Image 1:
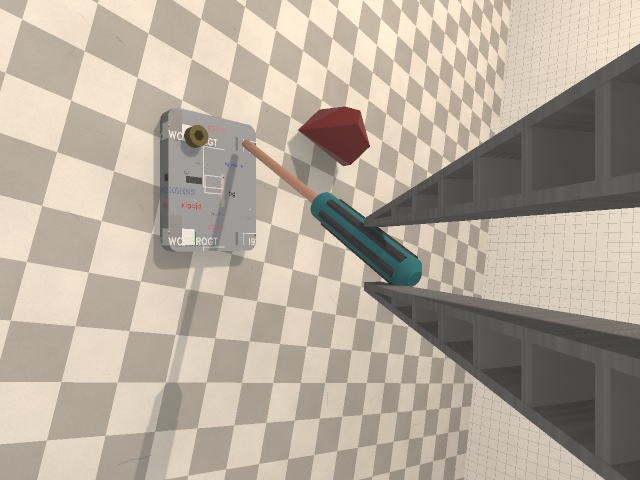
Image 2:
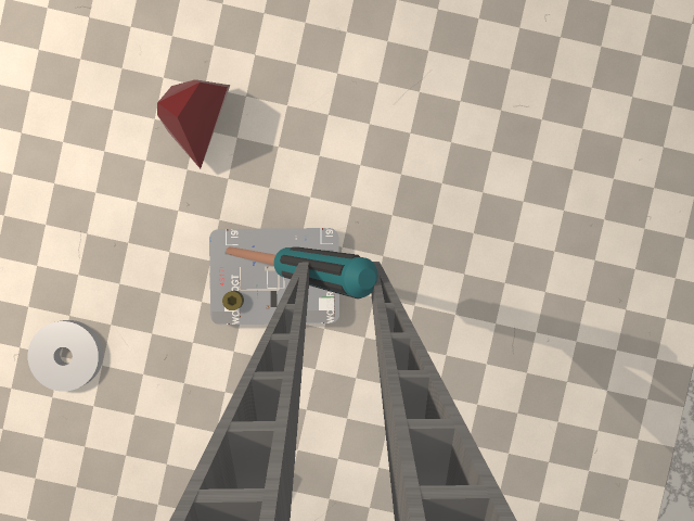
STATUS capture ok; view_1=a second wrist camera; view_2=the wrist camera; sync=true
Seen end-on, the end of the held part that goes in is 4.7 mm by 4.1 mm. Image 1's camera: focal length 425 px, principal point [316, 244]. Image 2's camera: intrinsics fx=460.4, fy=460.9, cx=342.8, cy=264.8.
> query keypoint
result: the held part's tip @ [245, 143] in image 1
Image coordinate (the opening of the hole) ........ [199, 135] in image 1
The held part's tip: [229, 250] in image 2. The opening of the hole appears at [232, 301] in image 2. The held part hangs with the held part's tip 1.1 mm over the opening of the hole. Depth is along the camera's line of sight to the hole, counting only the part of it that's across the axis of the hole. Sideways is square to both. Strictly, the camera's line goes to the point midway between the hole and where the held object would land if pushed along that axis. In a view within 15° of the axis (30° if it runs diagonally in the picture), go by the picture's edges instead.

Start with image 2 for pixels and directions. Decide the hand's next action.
Tilt the held part's tail end 30.7° to the left and 4.3° toward the top of the picture, pivoting on its leading end. Move the held part 0.9 mm to the right and 27.7 mm toward the bottom of the picture. Then guide it straight in.
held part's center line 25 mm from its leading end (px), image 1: [266, 159]
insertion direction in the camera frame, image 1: [-0.70, 0.00, 0.71]
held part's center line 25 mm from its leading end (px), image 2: [244, 253]
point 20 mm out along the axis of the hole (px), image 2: [222, 304]
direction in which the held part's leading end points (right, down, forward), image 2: [-0.52, -0.09, 0.85]
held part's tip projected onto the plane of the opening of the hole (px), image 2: [230, 250]
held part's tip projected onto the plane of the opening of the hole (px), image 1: [244, 143]
